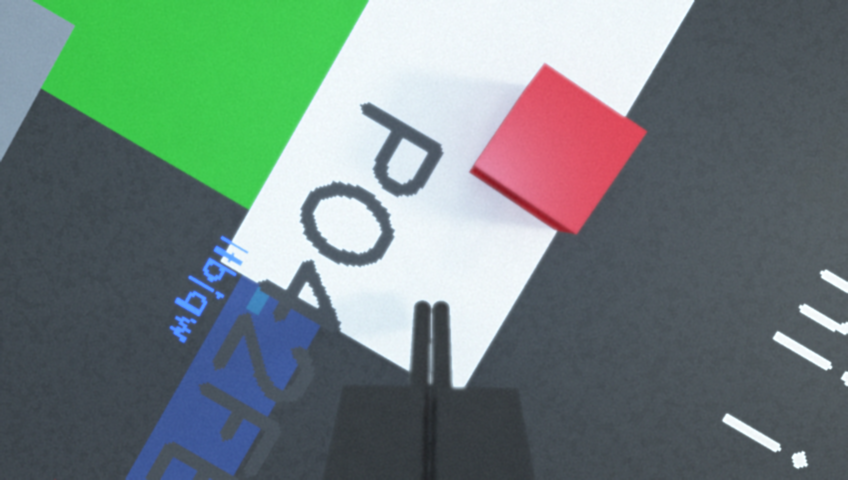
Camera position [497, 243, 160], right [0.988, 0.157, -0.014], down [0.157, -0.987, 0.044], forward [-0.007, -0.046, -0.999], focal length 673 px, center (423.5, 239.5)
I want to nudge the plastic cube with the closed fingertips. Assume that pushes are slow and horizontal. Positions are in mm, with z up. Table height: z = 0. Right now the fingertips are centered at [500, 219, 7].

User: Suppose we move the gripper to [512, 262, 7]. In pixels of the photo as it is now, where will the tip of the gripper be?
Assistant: [514, 138]

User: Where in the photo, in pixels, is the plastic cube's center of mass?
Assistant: [549, 153]

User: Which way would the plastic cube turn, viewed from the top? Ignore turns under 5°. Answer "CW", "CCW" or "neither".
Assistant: CW

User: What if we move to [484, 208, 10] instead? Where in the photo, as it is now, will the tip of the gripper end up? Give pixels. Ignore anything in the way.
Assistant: [353, 357]
